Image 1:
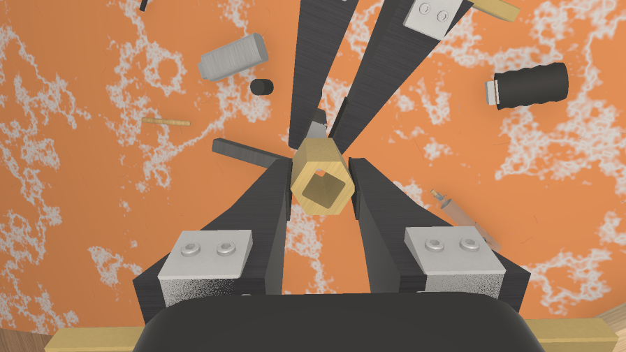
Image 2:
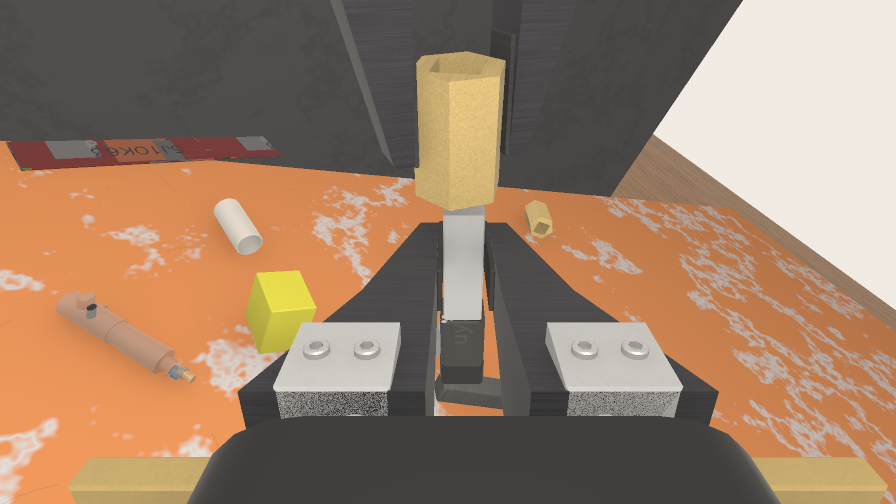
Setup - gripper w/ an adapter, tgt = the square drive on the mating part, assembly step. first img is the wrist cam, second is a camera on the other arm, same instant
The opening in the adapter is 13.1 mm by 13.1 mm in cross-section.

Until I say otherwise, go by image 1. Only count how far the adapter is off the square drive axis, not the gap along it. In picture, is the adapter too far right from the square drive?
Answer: Yes
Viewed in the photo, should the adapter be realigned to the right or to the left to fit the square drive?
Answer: Left
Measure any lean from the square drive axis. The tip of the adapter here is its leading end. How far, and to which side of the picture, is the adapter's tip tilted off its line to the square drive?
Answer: 2° to the left
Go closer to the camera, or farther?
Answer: Farther.
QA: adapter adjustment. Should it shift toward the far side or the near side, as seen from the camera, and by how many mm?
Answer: Far side, 1 mm
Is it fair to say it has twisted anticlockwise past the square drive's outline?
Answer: No
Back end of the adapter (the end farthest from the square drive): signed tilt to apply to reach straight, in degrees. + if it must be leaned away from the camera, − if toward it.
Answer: 6°
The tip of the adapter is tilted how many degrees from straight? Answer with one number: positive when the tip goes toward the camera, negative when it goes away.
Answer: -6°
